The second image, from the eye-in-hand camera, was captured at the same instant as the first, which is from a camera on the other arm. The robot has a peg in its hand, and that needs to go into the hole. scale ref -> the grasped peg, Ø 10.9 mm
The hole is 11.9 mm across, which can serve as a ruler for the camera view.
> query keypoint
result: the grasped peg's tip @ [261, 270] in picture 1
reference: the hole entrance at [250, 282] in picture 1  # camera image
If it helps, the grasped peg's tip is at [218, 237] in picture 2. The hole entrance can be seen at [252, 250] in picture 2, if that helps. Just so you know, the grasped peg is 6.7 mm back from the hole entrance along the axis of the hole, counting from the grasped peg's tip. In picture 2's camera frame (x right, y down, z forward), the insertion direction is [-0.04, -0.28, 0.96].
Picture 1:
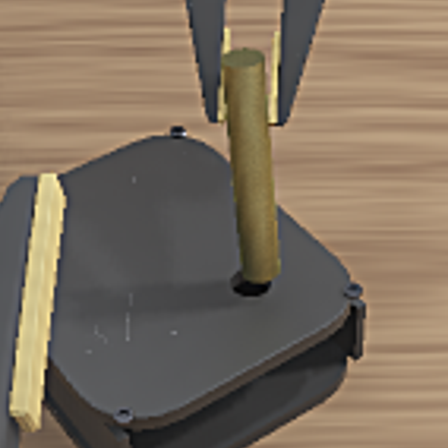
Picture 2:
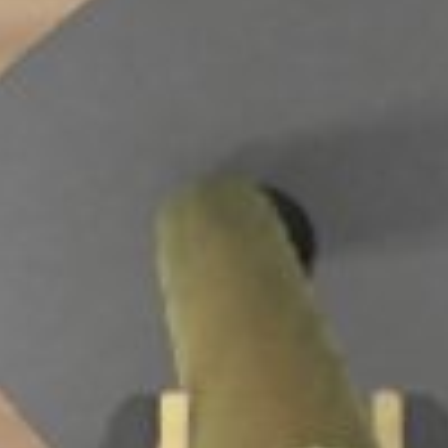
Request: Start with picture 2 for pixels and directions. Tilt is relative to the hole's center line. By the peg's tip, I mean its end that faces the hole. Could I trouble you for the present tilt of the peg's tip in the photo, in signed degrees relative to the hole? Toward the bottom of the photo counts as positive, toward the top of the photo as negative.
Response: -7°

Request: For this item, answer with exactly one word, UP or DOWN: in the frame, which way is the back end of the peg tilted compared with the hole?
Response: DOWN

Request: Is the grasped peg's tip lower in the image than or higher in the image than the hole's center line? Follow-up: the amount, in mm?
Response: higher, 2.0 mm

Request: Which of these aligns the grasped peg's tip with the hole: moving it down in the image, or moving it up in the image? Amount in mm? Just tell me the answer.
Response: down, 2.0 mm

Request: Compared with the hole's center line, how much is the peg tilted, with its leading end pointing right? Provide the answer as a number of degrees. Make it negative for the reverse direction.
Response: -4

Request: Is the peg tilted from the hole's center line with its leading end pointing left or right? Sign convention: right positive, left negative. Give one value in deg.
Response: -4
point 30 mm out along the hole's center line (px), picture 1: [249, 202]
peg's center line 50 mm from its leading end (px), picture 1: [247, 113]
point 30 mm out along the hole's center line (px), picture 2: [262, 303]
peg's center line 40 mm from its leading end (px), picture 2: [264, 388]
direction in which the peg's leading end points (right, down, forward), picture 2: [-0.11, -0.40, 0.91]
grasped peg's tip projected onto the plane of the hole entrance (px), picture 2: [218, 228]
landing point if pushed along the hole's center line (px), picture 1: [261, 287]

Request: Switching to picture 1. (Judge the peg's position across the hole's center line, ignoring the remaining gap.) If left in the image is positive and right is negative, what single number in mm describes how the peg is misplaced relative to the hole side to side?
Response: -2.9 mm

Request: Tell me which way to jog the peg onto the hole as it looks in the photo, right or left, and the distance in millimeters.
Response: Left, 2.9 millimeters

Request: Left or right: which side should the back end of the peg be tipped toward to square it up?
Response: Right

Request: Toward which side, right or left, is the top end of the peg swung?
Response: left
